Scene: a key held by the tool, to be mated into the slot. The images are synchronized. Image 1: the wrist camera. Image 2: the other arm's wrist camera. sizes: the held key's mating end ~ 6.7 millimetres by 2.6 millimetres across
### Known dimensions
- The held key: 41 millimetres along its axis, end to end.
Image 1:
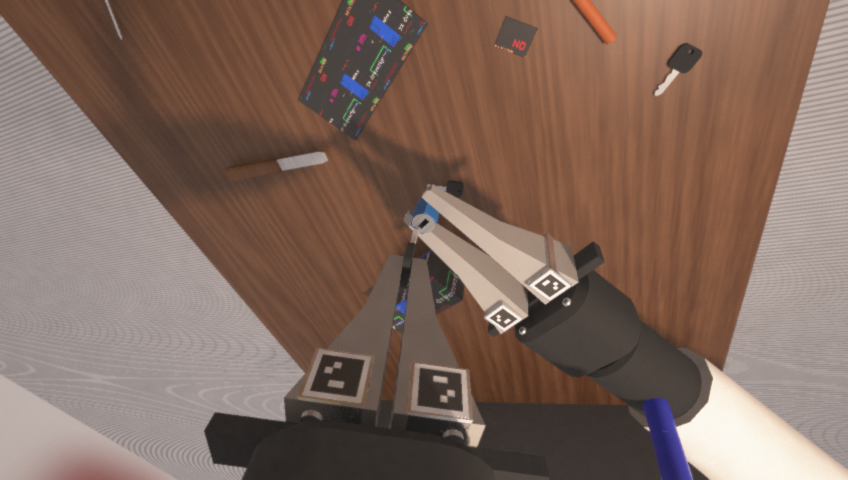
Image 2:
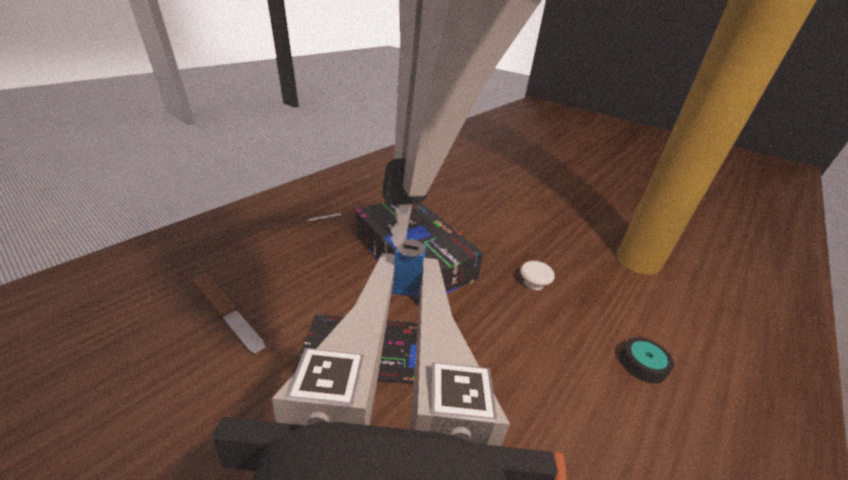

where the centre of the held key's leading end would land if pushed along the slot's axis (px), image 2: [396, 245]
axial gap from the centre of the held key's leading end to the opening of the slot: 0.4 mm
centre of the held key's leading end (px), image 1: [415, 231]
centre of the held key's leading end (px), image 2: [396, 244]
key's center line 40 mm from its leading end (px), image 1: [404, 276]
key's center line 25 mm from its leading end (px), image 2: [404, 196]
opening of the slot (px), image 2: [410, 247]
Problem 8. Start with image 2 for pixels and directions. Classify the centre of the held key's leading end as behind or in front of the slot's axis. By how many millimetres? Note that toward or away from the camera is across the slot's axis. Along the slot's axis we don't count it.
behind, 0.6 mm
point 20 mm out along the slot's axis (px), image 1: [417, 246]
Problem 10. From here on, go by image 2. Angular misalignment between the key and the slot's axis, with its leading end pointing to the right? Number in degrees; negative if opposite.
-4
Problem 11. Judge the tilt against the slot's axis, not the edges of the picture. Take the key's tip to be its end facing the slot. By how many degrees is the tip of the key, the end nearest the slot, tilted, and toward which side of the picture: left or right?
4° to the left
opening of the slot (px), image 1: [423, 223]
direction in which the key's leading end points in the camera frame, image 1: [0.12, -0.55, 0.83]
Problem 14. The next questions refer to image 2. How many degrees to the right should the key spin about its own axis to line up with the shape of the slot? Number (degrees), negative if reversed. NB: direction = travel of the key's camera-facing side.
-31
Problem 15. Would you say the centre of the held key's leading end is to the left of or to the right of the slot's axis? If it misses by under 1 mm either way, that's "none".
left
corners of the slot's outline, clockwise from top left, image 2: [403, 244], [419, 246], [418, 250], [402, 248]
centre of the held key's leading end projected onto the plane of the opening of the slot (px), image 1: [416, 230]
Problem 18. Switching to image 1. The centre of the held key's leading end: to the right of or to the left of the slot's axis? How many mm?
left, 2.9 mm
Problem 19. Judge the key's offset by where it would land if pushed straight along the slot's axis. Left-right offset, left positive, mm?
2.9 mm
